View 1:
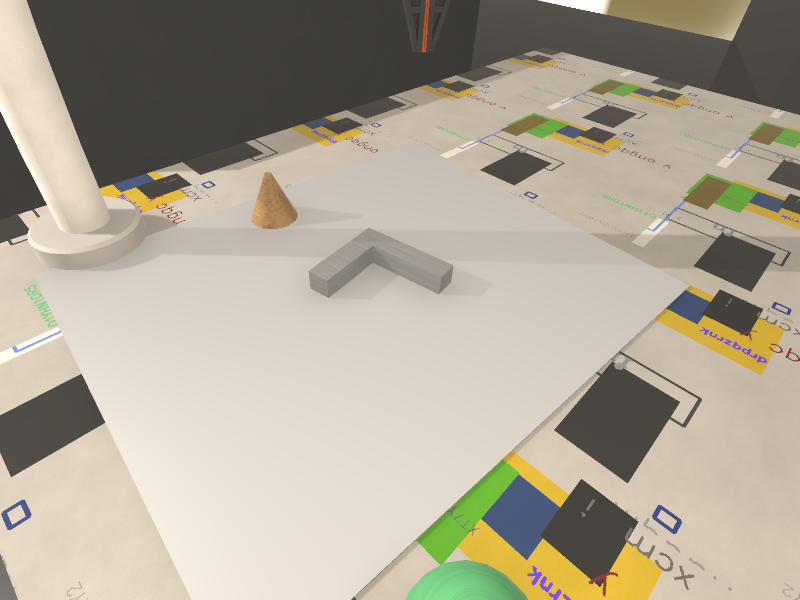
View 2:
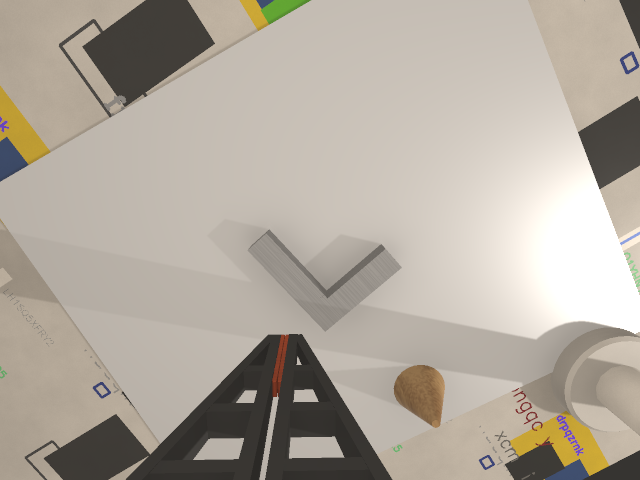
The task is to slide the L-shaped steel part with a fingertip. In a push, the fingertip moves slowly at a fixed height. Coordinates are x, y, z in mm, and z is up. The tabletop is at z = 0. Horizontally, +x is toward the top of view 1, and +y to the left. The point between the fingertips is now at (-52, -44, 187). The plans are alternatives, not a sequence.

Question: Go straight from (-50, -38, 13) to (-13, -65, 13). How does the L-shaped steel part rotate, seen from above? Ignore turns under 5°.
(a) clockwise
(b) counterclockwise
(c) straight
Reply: b

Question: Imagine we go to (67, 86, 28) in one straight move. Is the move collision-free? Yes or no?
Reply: No

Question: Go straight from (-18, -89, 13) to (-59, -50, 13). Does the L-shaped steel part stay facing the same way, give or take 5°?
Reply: No.

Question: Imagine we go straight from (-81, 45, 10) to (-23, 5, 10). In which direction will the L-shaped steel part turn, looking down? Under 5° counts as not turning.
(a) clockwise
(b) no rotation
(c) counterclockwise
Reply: a

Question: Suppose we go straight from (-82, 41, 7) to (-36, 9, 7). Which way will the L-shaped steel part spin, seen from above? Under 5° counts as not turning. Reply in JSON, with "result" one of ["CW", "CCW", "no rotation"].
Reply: {"result": "CW"}

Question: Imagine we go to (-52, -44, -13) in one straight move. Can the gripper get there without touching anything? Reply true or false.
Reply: false
